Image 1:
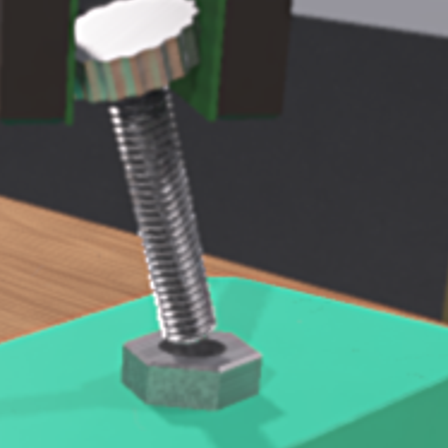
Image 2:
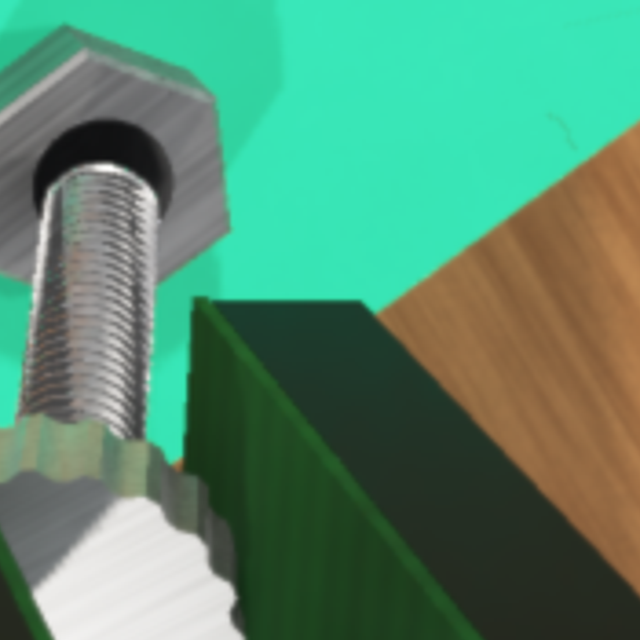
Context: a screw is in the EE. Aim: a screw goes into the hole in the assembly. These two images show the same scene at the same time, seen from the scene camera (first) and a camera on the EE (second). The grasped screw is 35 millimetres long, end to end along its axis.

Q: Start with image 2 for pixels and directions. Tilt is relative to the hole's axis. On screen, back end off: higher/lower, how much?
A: Lower, 9°
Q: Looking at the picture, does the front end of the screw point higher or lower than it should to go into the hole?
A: higher
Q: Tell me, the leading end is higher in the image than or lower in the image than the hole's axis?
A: lower
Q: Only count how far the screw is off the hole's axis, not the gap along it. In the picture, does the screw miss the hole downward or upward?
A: It misses downward in the picture.
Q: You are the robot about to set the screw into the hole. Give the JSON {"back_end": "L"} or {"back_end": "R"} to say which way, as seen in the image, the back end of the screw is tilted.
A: {"back_end": "L"}
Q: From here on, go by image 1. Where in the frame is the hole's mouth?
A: [192, 346]
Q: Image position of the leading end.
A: [190, 330]
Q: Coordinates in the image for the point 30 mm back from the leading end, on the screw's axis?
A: [133, 71]
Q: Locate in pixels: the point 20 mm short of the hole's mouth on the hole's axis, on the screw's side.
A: [207, 162]
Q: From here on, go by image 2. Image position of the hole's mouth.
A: [102, 186]
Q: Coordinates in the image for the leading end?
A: [103, 211]
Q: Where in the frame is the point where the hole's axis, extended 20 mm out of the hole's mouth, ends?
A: [222, 337]
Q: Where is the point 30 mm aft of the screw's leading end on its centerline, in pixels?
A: [66, 553]
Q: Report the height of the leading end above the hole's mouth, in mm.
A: 2.1 mm
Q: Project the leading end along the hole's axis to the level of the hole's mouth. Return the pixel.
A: [92, 197]
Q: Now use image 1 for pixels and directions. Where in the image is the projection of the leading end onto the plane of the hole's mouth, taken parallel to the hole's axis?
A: [189, 348]
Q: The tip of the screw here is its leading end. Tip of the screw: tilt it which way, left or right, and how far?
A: 15° to the left
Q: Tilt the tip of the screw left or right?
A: Left
